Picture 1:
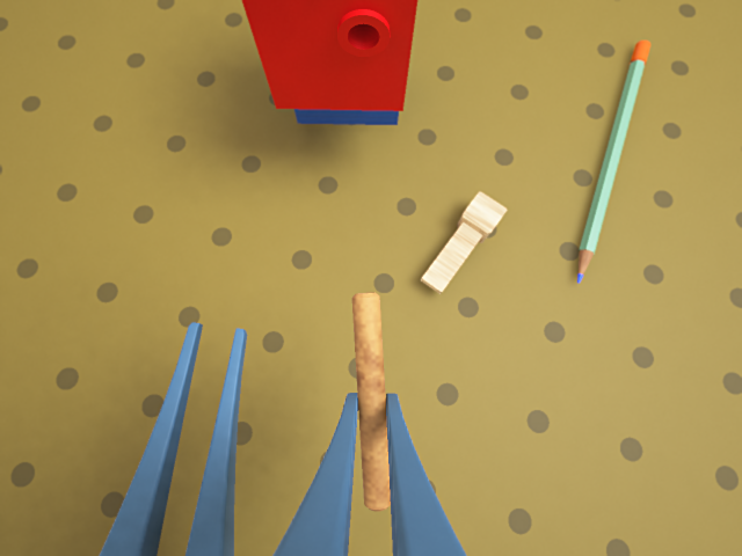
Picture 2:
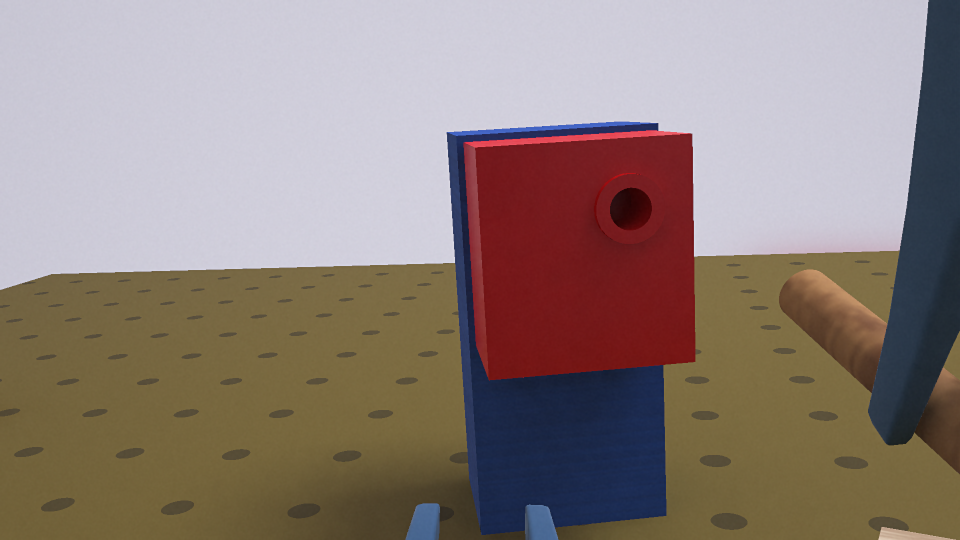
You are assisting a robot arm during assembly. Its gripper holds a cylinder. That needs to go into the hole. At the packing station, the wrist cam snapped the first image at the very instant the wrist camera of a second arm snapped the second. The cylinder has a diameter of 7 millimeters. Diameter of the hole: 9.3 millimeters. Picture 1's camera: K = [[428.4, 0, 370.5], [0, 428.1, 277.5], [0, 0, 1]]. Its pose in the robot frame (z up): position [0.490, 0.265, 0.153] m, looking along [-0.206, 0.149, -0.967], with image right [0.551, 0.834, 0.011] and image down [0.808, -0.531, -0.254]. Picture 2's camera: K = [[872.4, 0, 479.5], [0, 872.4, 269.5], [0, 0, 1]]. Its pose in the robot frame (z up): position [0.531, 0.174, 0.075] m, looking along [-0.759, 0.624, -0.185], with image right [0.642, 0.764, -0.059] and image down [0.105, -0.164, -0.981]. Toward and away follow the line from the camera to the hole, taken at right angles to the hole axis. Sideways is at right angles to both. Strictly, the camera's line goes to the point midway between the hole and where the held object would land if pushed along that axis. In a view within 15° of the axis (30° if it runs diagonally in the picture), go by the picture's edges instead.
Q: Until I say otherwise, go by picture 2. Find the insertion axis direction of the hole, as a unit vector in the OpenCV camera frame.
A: [-0.10, -0.18, 0.98]
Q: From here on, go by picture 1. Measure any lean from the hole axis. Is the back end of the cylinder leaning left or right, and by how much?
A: Right, 4°
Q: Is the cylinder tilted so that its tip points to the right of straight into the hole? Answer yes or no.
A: no
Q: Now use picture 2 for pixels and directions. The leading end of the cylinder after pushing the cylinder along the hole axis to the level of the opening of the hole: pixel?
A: (639, 220)
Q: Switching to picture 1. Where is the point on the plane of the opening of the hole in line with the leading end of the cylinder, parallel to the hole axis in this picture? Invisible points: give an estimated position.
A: (369, 44)
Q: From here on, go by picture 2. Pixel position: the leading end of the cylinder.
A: (800, 290)
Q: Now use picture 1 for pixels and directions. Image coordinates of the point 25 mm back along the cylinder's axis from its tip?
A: (371, 392)
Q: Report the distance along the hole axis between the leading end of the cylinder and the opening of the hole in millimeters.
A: 75.8 mm
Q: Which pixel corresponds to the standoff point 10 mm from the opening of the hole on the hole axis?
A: (362, 66)
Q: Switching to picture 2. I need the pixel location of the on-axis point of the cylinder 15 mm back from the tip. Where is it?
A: (866, 346)
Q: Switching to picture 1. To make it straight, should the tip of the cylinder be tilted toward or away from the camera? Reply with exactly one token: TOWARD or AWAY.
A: AWAY
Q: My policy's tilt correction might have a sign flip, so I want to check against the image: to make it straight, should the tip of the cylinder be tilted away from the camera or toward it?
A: The tip should be tilted away from the camera.
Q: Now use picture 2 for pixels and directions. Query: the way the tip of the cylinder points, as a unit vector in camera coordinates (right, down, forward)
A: [-0.19, -0.41, 0.89]
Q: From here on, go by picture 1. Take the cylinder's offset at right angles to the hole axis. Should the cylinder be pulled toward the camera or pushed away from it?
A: pulled
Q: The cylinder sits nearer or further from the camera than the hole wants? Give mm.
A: Further, 2.5 mm.
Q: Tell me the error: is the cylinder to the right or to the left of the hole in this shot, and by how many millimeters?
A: To the right, 1.8 millimeters
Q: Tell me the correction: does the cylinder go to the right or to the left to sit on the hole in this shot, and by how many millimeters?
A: To the left, 1.8 millimeters
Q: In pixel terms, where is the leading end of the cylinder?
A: (365, 293)
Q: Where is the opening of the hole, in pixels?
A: (363, 37)
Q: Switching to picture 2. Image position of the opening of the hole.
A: (630, 209)
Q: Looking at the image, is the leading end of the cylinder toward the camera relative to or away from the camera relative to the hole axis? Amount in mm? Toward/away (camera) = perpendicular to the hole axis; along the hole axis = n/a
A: 2.7 mm away
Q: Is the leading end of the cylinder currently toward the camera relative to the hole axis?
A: No
